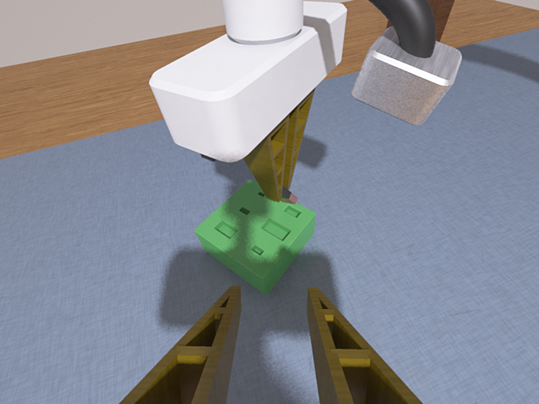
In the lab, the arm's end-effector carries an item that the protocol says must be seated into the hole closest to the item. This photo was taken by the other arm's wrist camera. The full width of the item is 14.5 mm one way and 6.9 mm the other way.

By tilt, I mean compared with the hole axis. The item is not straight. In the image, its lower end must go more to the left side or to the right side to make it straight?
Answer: left
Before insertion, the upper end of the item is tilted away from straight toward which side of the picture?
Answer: Left
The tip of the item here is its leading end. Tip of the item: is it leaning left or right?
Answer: Right.
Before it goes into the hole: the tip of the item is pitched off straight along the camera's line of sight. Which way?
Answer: Away from the lens
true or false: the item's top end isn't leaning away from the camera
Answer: true
